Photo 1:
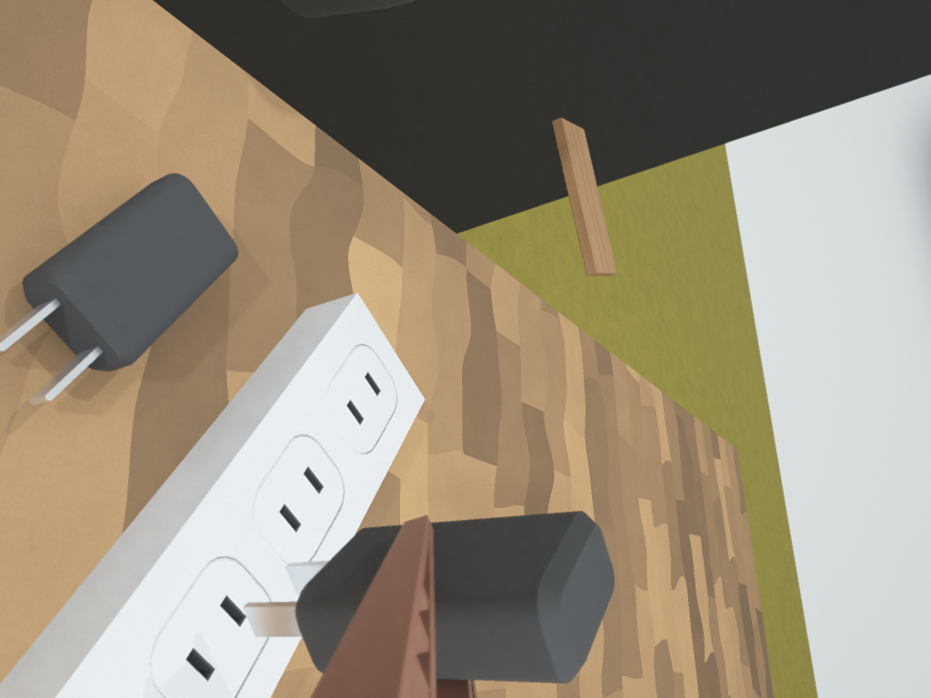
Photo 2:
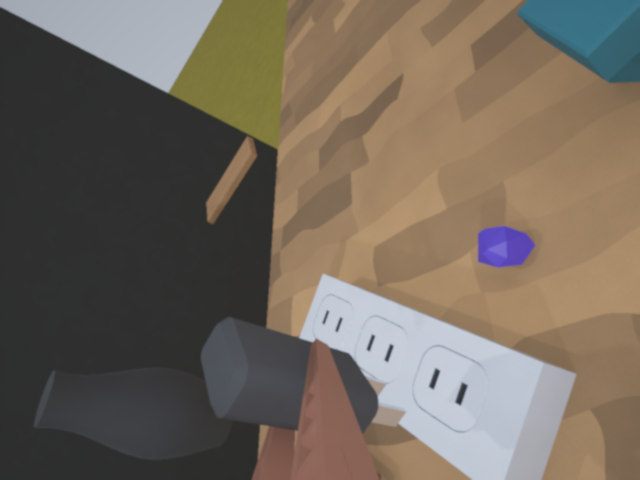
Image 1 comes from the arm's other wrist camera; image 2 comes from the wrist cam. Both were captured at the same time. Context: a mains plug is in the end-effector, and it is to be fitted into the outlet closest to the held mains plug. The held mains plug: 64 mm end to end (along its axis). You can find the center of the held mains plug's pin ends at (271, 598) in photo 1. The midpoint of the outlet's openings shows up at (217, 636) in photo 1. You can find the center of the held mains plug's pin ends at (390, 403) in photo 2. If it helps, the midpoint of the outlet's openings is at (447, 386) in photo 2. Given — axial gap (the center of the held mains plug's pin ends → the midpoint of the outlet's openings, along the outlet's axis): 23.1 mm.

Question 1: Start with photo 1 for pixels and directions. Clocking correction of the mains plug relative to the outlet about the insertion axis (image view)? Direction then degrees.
CCW 17.7 deg

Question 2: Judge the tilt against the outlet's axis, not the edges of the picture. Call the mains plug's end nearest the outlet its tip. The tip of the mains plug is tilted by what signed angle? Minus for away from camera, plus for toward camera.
+1.8°

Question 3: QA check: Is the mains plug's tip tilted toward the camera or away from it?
The tip is tilted 1.8° toward the camera.

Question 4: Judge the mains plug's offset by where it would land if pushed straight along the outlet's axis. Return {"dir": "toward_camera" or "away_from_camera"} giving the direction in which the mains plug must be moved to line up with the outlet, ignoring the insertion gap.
{"dir": "away_from_camera"}

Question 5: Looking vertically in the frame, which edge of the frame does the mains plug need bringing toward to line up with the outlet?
The bottom edge
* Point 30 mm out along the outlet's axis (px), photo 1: (324, 634)
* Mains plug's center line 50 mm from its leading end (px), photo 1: (504, 592)
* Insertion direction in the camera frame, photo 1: [-0.84, 0.21, 0.50]
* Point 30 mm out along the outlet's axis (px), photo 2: (388, 372)
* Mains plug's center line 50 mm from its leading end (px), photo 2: (263, 373)
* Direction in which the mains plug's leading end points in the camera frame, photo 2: [0.78, 0.36, 0.52]
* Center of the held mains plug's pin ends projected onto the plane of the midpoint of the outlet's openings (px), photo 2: (436, 411)
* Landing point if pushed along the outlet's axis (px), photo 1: (191, 602)

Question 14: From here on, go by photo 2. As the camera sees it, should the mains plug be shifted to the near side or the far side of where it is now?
the near side
